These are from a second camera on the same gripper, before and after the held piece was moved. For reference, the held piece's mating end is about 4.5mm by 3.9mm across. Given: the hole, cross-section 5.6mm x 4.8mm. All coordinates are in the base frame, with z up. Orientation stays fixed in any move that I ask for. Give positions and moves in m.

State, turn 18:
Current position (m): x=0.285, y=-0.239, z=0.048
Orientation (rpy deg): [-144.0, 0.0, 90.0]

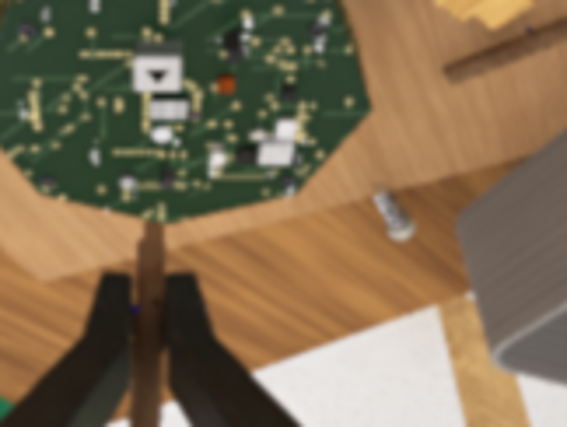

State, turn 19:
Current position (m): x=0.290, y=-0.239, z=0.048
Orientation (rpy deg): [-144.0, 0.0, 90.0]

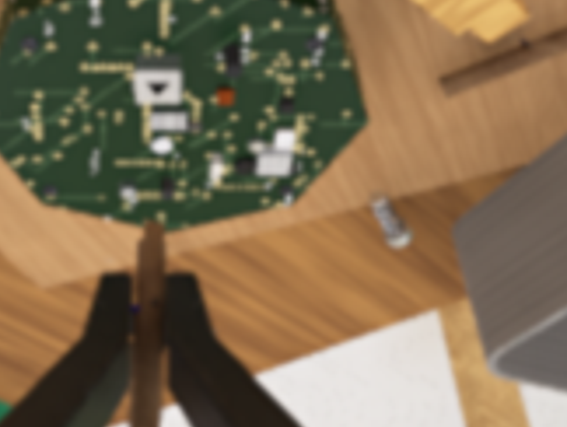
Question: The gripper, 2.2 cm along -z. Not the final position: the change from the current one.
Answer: x=0.000, y=0.000, z=-0.022

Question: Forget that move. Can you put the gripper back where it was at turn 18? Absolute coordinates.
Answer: x=0.285, y=-0.239, z=0.048
